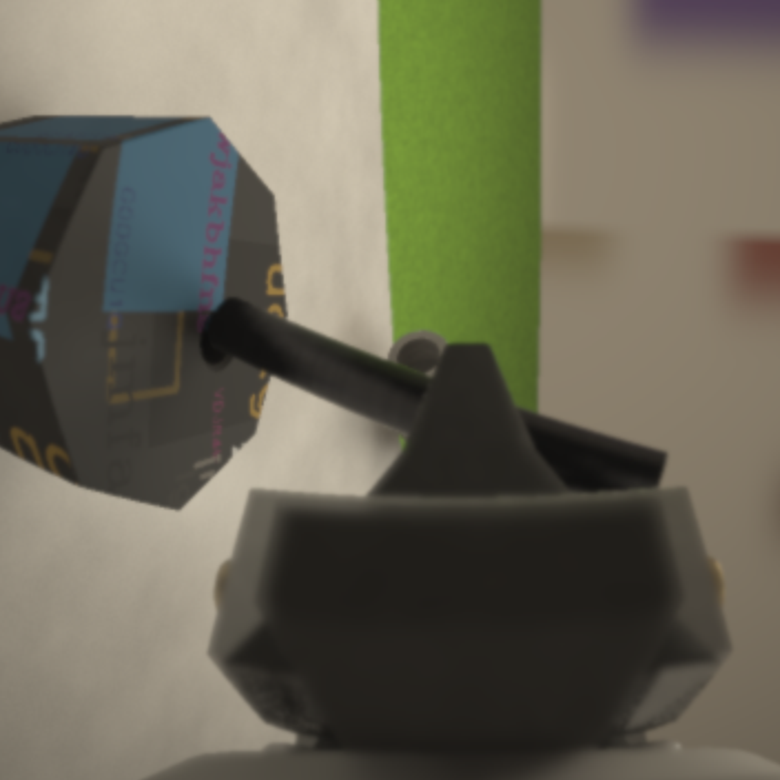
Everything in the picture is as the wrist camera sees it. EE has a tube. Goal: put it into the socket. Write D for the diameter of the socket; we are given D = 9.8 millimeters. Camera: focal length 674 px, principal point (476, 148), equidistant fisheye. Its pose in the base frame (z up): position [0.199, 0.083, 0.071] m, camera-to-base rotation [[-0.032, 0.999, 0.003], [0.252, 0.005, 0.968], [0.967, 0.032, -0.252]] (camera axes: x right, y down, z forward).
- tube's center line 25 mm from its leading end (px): (353, 379)
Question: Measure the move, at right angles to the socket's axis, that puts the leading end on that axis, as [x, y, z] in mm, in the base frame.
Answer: [3.9, 2.6, 0.0]
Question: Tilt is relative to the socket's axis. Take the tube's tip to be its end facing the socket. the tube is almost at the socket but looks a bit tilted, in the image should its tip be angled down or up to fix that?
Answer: its tip should be angled down.
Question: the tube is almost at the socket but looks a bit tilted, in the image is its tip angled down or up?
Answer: its tip is angled up.
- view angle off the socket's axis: 55.3 degrees
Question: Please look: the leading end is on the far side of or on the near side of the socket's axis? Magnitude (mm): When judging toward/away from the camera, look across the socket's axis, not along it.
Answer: 4 mm to the near side
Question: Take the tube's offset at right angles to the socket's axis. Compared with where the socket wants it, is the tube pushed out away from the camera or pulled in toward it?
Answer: Pulled in
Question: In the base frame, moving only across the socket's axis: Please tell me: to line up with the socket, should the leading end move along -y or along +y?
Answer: +y
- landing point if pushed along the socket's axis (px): (210, 319)
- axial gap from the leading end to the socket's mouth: 3 mm
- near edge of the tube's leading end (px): (210, 319)
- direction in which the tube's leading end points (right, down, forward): [-0.91, -0.21, 0.35]
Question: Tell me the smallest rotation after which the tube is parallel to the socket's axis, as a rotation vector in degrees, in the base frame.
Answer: [-6, -11, 0]
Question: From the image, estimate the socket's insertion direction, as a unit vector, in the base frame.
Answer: [0.00, 0.00, -1.00]
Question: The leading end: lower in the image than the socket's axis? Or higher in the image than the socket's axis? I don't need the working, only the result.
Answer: higher
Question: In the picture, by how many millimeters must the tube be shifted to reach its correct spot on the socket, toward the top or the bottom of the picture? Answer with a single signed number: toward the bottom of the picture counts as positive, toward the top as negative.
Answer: +3 mm
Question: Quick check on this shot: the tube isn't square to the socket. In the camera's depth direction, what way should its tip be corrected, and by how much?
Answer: Toward the camera, 2.4°
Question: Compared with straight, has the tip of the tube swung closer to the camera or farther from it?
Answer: farther
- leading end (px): (227, 323)
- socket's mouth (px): (220, 338)
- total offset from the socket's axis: 5 mm
